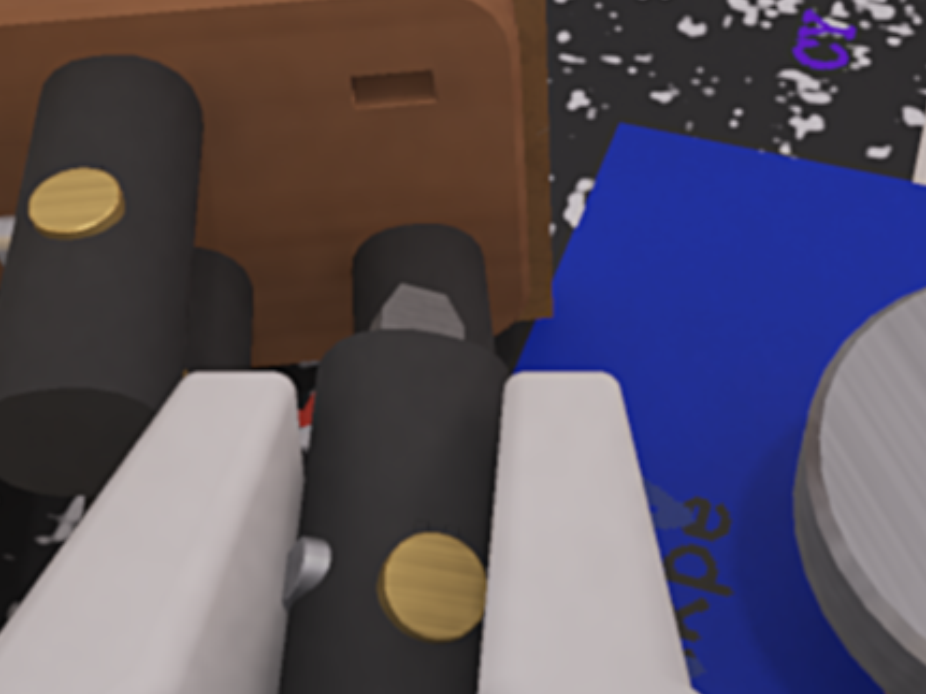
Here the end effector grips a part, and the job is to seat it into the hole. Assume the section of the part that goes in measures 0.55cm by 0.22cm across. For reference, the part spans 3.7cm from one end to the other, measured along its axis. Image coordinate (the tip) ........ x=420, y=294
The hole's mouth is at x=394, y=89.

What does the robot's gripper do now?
Tilt the part's tail end 7° right and 8° to the near side, pivoting on its tip. Twist it 26° counterclockwise, as seen from its tail end. Shift the part 0.9 mm left and 1.8 mm to the far side. Then guide it straight in.
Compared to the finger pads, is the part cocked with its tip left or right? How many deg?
0°
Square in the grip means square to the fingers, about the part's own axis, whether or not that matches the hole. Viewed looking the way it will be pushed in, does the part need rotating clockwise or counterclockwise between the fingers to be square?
counterclockwise
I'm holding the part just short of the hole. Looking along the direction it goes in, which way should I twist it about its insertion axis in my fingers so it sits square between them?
Counterclockwise
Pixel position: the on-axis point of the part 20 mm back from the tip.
x=398, y=586
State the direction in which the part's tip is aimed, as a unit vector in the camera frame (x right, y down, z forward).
[0.00, -0.83, 0.55]
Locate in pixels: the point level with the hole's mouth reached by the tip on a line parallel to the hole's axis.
x=404, y=70
